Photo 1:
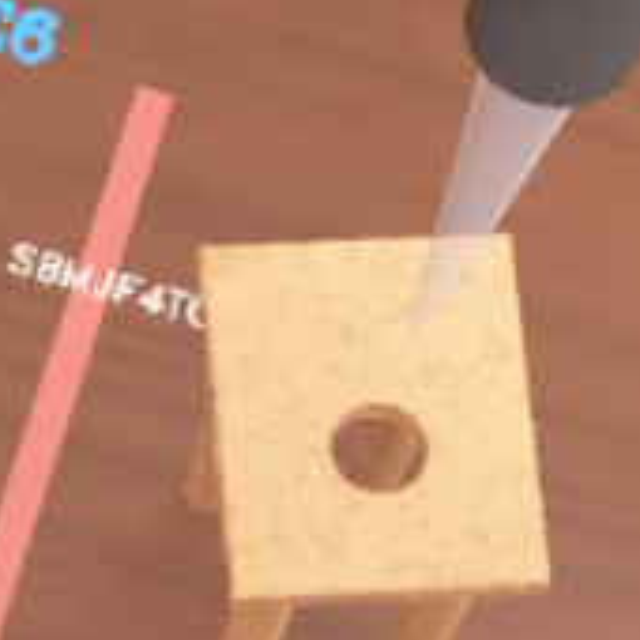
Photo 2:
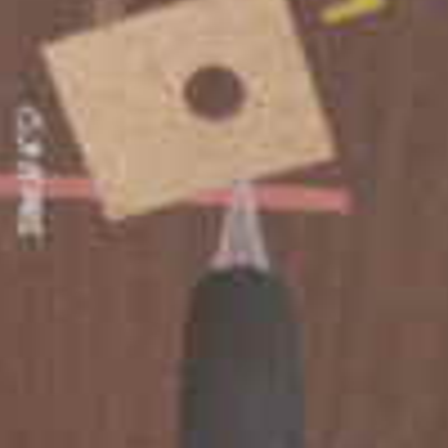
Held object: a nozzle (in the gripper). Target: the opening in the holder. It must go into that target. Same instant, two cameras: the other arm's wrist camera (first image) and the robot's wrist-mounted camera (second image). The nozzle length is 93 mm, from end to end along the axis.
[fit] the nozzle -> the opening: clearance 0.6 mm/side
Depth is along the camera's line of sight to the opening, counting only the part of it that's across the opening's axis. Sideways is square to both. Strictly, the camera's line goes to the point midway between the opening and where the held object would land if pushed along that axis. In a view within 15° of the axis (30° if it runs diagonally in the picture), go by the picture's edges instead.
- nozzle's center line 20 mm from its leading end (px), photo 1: (488, 171)
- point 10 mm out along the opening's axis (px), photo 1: (405, 388)

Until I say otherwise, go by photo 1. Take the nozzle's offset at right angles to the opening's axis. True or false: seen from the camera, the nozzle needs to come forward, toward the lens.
False

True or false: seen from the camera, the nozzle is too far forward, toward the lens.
True
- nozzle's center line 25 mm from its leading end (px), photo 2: (241, 269)
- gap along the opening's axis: 25 mm
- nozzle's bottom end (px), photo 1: (419, 324)
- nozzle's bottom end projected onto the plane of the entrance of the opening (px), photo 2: (242, 105)
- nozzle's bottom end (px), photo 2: (241, 179)
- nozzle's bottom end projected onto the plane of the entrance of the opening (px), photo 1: (352, 484)
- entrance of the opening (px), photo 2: (213, 94)
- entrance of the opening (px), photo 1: (379, 448)
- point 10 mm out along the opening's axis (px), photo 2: (212, 121)

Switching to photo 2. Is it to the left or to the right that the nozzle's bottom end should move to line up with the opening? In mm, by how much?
4 mm left
